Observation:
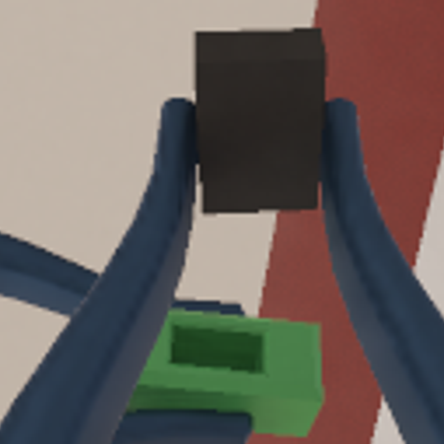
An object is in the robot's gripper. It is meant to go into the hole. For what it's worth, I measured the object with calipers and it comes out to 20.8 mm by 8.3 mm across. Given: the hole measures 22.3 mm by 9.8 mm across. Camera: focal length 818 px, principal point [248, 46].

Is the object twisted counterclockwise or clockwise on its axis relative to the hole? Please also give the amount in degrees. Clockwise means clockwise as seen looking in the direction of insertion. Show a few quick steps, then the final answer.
Across its tip, its midline runs from [201, 197] to [314, 192]
Matched to the hole, that would run from [201, 194] to [314, 195]
So it's rolled about 4° counterclockwise
=> 4° counterclockwise

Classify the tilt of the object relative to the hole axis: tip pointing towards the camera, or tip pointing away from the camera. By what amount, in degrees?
3° towards

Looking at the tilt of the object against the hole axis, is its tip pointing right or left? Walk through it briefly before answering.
Tip at [258, 195]
30 mm back along its center line: [258, 67]
If it were straight, that would be at [289, 80]
The difference has a component of 33.0 px left
At about 6.21 px/mm, that's 33.0 / 6.21 = 5.3 mm
Its rear end leans asin(5.3 / 30) = 10° that way, so its tip points right
=> Right

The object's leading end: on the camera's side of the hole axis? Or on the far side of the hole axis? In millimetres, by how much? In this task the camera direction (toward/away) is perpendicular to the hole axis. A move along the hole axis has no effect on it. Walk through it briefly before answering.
Tip at [258, 195], hole at [219, 346]
Gap along the axis ≈ 62.6 mm
Pushed straight in, it lands at [214, 359]
Its miss has a component of 13.1 px towards the camera
Scale that way ≈ 3.98 px/mm
Offset = 13.1 / 3.98 = 3.3 mm
=> 3.3 mm to the camera's side
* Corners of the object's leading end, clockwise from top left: [201, 181], [311, 176], [317, 209], [201, 214]
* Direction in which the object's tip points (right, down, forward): [0.00, 0.80, 0.60]
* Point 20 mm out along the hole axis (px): [231, 302]
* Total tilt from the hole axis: 11°
